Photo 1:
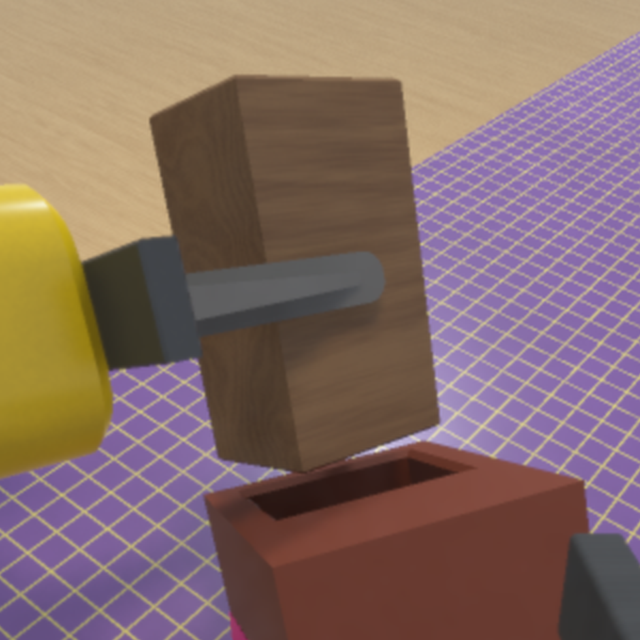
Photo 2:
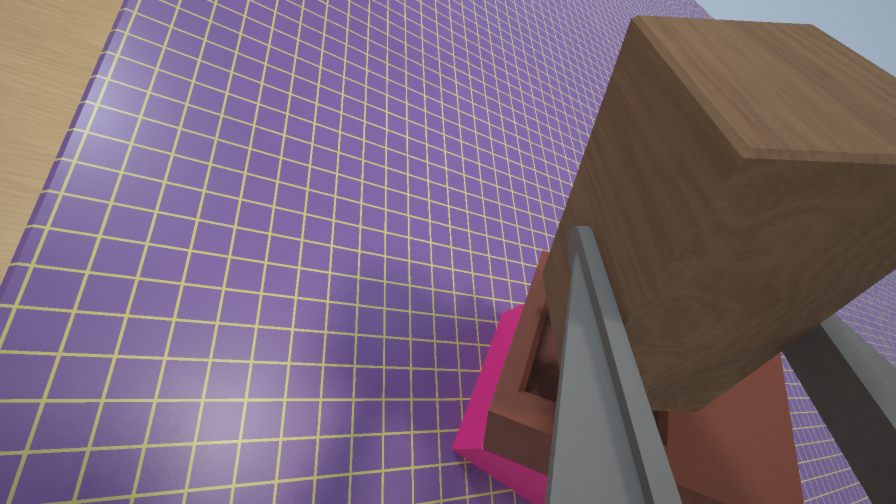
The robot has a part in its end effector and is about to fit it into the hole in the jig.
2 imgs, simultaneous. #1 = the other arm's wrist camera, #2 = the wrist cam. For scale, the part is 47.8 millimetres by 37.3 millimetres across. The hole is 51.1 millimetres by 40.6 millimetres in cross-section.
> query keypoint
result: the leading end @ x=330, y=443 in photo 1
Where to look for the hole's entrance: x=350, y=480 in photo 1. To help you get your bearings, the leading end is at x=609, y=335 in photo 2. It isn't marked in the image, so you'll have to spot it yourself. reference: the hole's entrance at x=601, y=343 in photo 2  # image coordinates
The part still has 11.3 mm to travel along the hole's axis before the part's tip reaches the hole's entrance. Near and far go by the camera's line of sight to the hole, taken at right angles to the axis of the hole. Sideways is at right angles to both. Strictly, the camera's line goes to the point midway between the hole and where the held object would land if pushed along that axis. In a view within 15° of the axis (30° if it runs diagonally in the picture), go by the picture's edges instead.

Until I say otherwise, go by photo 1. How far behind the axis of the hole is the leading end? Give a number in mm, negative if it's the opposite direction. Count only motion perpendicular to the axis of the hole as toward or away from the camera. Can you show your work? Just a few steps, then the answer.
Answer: Photo 1: leading end at x=330, y=443, hole at x=350, y=480
Photo 2: leading end at x=609, y=335, hole at x=601, y=343
Let g be the gap along the axis, d the offset away from photo 1's camera, and s the offset to the right in photo 1
s ≈ -3.7 mm
In photo 1 it looks 10.7 mm out along the axis: 0.98 g + 0.22 d = 10.7
In photo 2 it looks 1.1 mm across the axis (right is positive): -1.0 d + 0.05 s = 1.1
Solving: g = 11.2 mm, d = -1.3 mm
Answer: -1.3
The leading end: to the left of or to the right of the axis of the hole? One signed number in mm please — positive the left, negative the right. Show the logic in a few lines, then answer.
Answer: Leading end at x=330, y=443, hole at x=350, y=480
Gap along the axis ≈ 11.3 mm
Pushed straight in, it lands at x=337, y=483
Its miss has a component of 13.5 px to the left
Scale that way ≈ 3.66 px/mm
Offset = 13.5 / 3.66 = 3.7 mm
Answer: 3.7
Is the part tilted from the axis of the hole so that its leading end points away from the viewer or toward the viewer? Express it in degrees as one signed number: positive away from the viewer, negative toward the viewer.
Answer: 3
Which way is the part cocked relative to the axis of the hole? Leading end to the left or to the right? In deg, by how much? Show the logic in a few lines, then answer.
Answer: Leading end at x=330, y=443
50 mm back along its center line: x=299, y=249
If it were straight, that would be at x=293, y=251
The difference has a component of 5.7 px to the right
At about 3.98 px/mm, that's 5.7 / 3.98 = 1.4 mm
Its back end leans asin(1.4 / 50) = 2° that way, so its leading end points to the left
Answer: Left, 2°
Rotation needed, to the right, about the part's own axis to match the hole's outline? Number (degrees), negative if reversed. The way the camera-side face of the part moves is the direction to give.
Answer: -21
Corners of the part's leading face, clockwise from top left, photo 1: x=223, y=460, x=350, y=419, x=436, y=426, x=304, y=474
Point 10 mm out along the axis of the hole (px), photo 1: x=344, y=444
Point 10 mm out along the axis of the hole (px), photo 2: x=609, y=328
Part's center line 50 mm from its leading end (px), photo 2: x=685, y=224
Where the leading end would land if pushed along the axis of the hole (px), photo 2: x=600, y=353
